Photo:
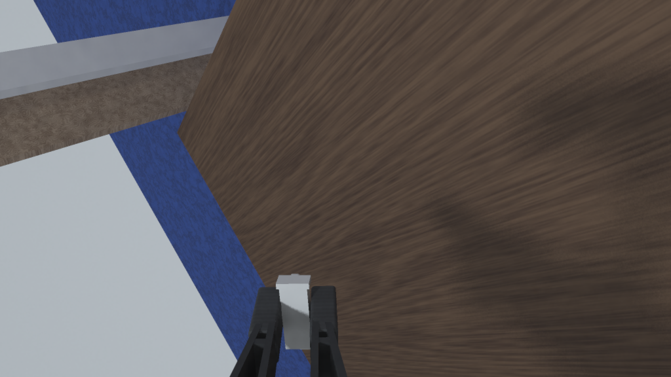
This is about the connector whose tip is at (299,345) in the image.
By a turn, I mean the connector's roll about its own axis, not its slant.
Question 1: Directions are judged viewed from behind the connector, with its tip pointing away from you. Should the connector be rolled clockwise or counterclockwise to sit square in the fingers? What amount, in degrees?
Counterclockwise, 6°
